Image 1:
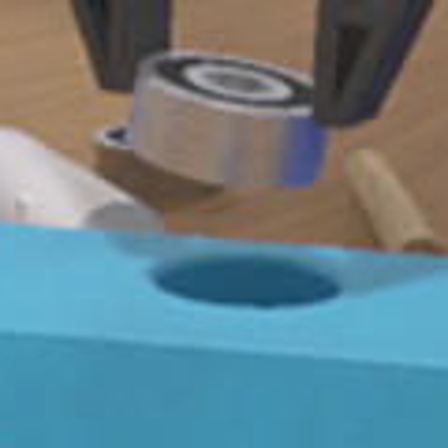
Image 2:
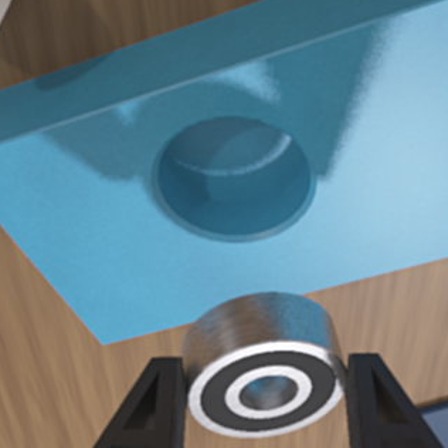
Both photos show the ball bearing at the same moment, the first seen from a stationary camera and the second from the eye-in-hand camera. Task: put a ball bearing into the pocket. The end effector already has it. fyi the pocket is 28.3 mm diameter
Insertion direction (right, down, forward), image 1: [-0.06, 0.96, 0.28]
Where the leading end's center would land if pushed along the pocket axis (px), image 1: (217, 312)
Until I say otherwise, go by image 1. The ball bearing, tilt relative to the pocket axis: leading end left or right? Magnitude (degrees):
8° left
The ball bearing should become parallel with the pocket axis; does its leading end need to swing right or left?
Right
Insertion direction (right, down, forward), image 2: [-0.03, -0.73, 0.68]
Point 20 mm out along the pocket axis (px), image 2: (232, 263)
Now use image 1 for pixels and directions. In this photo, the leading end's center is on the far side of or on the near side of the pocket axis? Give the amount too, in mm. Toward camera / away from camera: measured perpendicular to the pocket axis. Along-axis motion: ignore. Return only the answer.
17.8 mm to the near side
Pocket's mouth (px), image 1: (248, 280)
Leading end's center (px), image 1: (224, 155)
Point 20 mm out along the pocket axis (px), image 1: (255, 151)
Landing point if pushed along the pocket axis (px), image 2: (259, 252)
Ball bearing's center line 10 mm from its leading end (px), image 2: (268, 389)
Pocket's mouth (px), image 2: (234, 184)
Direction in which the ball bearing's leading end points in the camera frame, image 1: [-0.20, 0.92, 0.33]
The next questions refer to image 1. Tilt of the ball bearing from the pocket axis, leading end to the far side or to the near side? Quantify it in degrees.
4° to the far side
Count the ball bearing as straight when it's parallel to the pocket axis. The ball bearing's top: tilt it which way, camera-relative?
Away from the camera.
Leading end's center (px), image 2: (259, 344)
